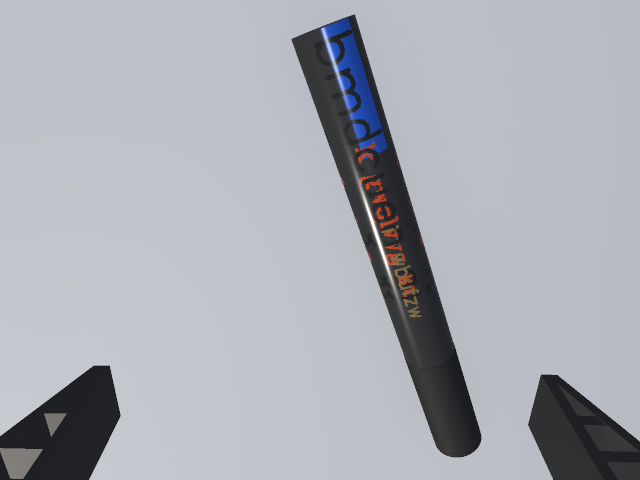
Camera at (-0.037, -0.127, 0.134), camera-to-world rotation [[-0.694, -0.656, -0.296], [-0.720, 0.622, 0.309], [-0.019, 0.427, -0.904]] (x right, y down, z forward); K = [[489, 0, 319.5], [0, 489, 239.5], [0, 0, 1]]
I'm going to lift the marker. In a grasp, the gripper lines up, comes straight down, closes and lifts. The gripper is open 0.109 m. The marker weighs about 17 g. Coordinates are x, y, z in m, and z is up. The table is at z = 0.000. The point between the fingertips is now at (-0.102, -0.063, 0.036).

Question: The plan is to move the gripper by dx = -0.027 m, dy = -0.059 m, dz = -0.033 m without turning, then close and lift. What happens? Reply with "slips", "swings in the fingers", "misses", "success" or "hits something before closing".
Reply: success
